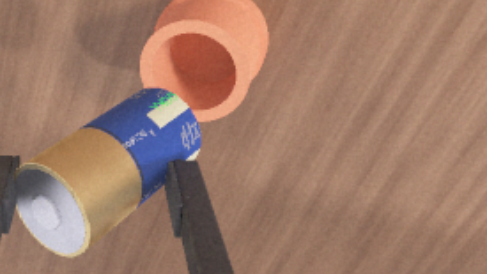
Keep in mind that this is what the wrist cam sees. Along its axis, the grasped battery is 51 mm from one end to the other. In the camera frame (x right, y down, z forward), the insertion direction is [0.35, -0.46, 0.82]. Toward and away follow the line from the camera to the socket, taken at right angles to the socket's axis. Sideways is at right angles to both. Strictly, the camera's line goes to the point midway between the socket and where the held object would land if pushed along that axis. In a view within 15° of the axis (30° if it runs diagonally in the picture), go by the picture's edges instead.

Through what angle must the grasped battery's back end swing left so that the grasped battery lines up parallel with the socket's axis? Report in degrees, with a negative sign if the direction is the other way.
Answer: -18
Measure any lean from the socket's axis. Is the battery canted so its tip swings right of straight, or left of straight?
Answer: Right
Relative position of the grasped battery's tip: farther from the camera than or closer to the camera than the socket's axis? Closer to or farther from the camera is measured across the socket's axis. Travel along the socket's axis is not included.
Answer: Farther
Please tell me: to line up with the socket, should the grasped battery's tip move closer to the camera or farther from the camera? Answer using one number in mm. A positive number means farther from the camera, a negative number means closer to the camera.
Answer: -4.5
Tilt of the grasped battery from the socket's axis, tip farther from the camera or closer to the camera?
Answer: Closer
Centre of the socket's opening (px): x=193, y=72
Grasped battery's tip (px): x=163, y=127
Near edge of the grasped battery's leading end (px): x=178, y=95
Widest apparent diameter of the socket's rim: 86 px
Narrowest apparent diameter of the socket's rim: 76 px
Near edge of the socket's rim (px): x=211, y=37
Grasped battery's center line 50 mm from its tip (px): x=48, y=211
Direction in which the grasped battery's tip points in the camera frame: [0.64, -0.39, 0.66]
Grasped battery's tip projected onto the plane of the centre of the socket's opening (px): x=187, y=83
